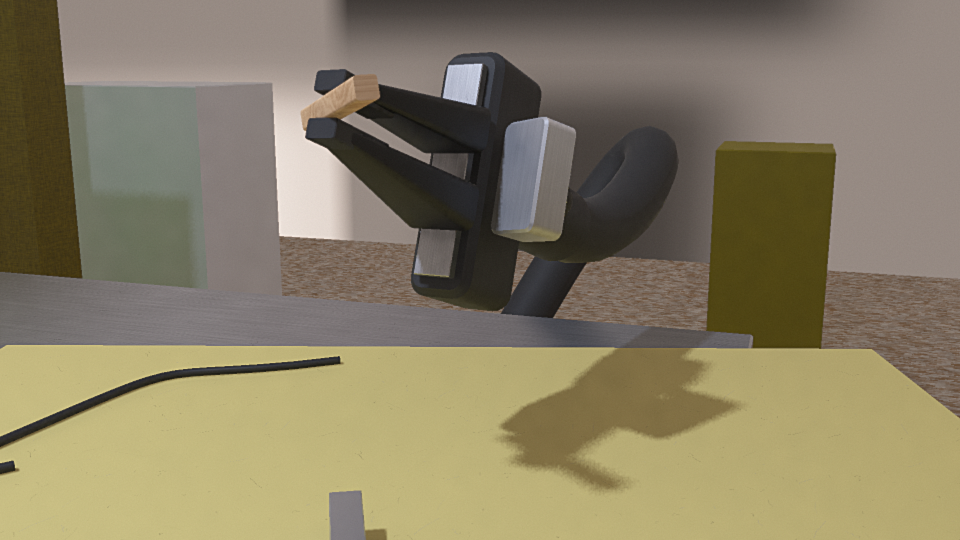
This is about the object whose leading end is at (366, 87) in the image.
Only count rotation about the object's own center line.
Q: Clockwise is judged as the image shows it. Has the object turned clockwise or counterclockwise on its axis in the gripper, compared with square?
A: Counterclockwise
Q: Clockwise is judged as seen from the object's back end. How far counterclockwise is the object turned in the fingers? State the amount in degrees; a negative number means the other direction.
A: -20
